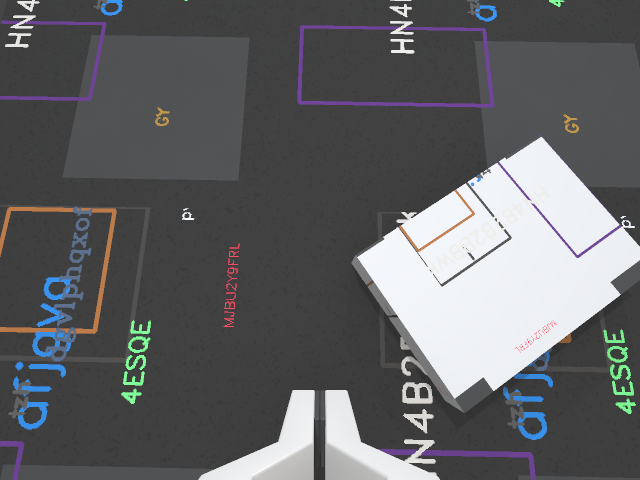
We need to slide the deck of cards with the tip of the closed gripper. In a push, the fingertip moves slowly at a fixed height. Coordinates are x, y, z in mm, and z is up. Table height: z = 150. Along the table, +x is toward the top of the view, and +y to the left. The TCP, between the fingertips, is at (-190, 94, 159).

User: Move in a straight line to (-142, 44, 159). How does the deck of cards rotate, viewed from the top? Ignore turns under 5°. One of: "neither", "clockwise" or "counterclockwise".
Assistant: clockwise

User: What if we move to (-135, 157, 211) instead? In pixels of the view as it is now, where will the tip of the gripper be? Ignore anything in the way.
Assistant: (49, 216)
